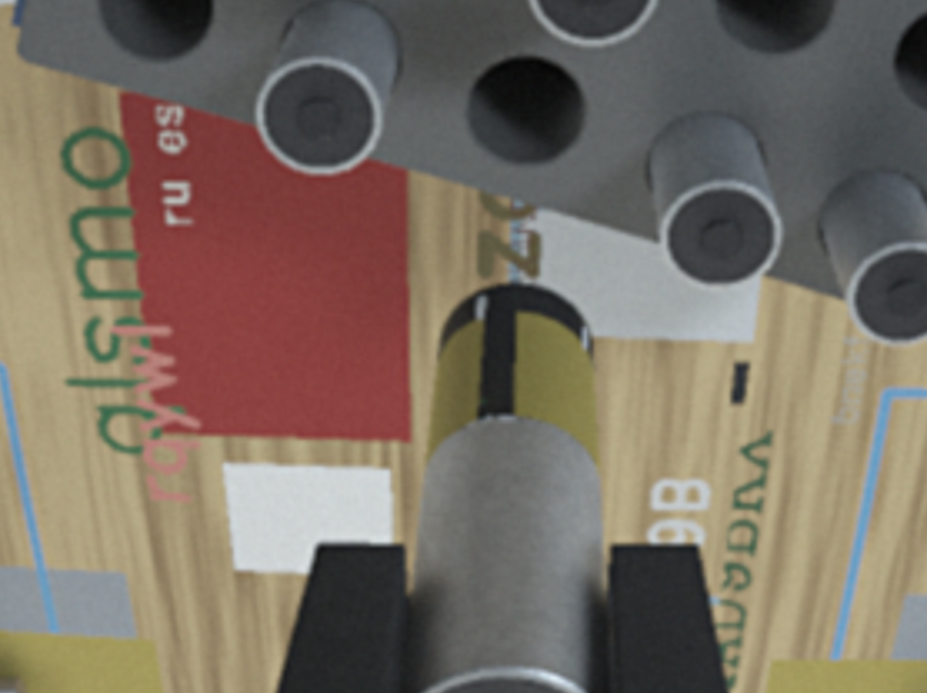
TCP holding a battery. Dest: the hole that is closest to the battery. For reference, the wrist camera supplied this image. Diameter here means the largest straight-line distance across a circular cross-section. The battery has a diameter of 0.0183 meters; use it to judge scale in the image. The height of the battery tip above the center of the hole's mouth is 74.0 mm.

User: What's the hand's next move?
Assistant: It's lined up and straight, so guide it straight in.

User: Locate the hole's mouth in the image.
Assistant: (526, 111)

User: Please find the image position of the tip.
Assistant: (516, 348)

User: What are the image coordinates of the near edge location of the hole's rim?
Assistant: (528, 56)

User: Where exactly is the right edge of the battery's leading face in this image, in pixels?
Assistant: (593, 350)

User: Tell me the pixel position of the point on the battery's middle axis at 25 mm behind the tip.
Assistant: (512, 471)

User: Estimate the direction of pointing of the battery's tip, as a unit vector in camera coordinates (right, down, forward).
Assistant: [0.00, -0.54, 0.84]

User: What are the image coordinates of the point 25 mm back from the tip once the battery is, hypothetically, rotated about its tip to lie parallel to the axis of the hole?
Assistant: (511, 472)

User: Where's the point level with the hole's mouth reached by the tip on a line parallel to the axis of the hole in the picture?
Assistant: (525, 110)

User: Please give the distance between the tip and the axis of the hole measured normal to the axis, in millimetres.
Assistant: 0.2
